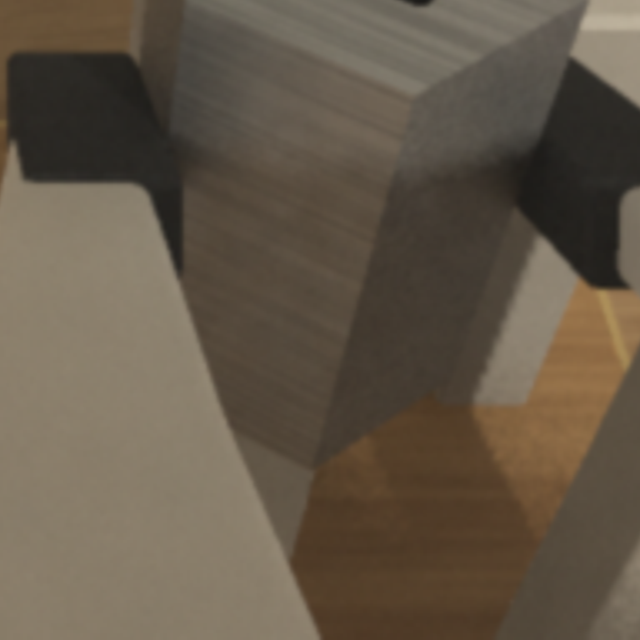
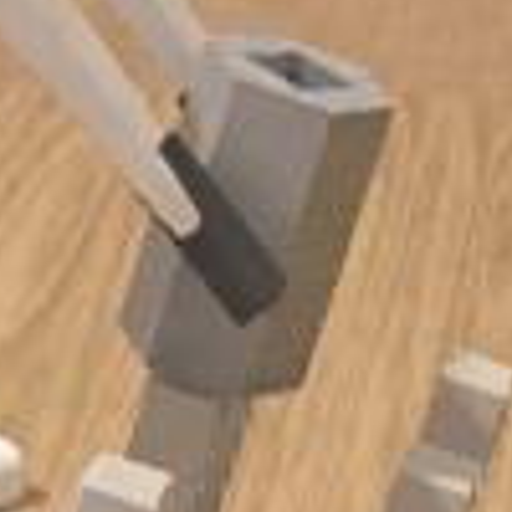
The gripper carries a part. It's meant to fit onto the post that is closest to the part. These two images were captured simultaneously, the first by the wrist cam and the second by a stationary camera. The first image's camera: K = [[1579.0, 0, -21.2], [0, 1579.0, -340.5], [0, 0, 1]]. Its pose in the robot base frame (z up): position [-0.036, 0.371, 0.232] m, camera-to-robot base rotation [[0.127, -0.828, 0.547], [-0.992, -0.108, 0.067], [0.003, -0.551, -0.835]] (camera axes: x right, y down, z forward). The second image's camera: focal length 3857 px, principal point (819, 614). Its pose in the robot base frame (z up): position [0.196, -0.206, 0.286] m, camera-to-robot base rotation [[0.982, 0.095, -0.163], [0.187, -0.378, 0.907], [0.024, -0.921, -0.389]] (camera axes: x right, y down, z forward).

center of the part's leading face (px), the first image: (280, 296)
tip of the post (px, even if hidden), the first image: (253, 338)
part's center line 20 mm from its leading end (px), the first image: (309, 163)
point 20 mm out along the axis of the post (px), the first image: (280, 210)
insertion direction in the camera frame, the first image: [0.00, 0.79, 0.61]
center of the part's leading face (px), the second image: (209, 356)
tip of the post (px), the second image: (195, 373)
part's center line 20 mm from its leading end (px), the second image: (245, 244)
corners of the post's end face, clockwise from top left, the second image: (171, 351), (234, 374), (220, 396), (156, 373)
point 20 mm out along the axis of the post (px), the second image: (231, 262)
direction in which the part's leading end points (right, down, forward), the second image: [-0.34, 0.86, 0.38]
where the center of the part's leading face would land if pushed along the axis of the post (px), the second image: (201, 381)
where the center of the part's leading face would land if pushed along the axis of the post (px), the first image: (274, 323)

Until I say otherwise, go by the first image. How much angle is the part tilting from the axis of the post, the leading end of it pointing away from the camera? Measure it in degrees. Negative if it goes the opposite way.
0

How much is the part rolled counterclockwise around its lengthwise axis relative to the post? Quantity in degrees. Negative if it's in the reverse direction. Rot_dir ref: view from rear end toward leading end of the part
-30

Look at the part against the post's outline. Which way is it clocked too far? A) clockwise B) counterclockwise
A

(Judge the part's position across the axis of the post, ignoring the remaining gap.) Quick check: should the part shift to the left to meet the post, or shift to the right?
It should shift to the left.

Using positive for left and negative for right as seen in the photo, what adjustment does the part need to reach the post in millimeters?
+1.5 mm

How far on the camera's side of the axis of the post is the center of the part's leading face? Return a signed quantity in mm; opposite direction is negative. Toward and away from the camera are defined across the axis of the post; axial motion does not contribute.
-2.1

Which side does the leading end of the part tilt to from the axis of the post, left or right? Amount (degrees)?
0°

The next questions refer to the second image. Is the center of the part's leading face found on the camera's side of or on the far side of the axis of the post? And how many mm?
2.2 mm to the camera's side

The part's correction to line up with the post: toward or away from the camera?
Away
